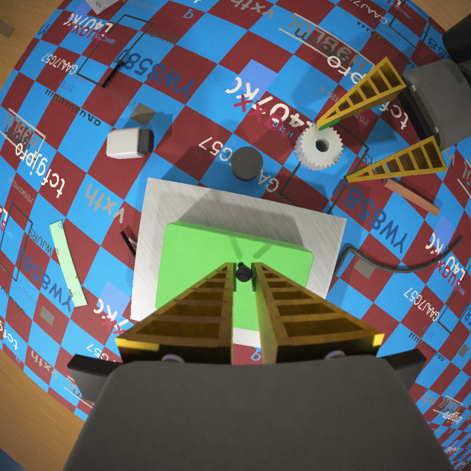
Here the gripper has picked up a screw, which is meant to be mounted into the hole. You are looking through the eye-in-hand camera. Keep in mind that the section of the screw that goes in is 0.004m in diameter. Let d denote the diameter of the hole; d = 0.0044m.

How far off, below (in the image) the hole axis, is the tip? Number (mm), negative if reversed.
0
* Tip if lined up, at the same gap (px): (240, 267)
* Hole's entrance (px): (240, 265)
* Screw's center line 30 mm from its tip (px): (244, 274)
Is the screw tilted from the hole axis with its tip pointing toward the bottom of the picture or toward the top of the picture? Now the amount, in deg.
Down, 9°
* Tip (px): (244, 268)
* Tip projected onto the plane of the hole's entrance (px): (244, 265)
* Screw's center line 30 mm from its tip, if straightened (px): (245, 284)
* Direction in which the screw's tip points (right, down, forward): [0.04, 0.03, 1.00]
